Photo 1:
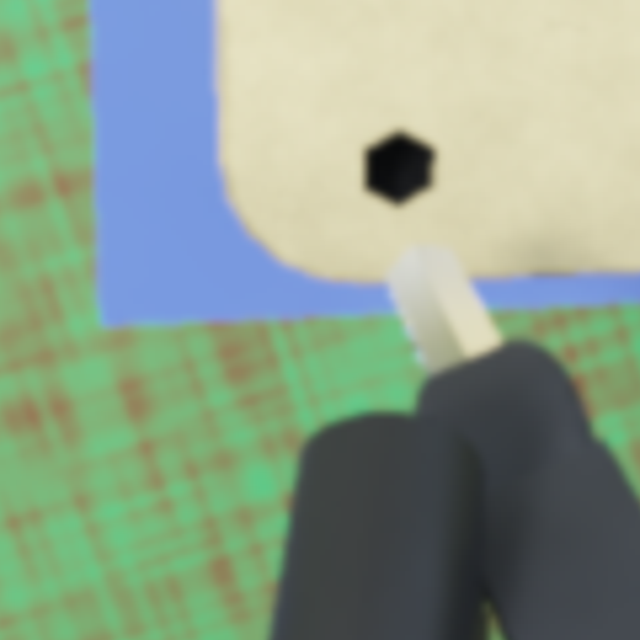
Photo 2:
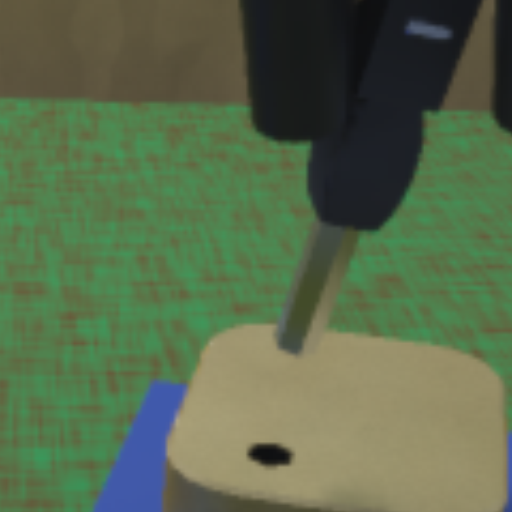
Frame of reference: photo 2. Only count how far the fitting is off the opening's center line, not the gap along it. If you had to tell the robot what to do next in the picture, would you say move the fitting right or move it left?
I'd say move it left.
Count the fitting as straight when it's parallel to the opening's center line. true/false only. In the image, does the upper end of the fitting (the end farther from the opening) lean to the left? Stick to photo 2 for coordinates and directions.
false
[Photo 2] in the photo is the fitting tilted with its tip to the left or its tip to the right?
left
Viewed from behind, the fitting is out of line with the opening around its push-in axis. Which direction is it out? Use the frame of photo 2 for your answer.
Counterclockwise
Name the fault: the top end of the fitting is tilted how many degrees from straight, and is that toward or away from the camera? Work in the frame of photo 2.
3.3 degrees toward the camera
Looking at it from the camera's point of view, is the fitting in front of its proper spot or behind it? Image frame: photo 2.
front
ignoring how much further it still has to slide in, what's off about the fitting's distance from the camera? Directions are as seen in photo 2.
it's too close
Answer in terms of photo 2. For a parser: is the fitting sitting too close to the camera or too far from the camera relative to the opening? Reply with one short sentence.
It is too close to the camera.
